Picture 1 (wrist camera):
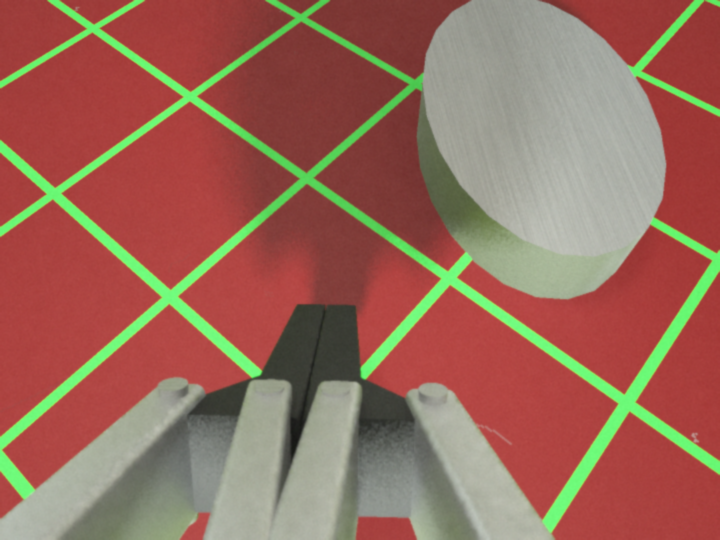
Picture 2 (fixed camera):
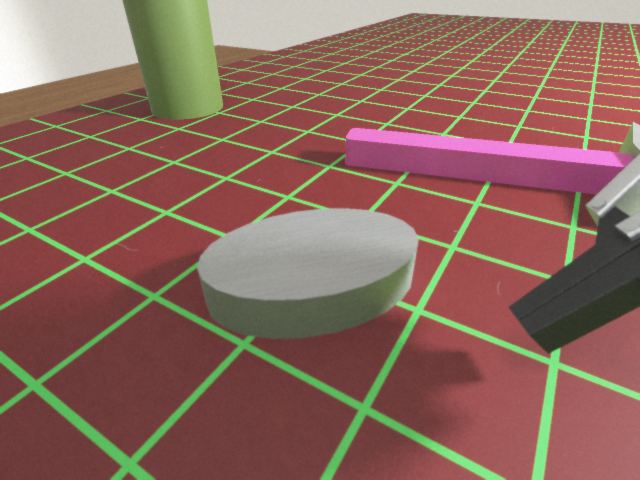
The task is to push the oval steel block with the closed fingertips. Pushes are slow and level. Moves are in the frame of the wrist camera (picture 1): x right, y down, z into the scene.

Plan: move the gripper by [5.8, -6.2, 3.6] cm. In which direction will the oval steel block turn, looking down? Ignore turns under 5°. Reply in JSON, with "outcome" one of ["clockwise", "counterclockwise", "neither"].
{"outcome": "neither"}

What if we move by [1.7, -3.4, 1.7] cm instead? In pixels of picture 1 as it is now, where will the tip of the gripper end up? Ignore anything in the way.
[394, 202]

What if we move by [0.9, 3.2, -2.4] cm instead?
[365, 517]

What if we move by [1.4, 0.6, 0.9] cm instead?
[384, 357]
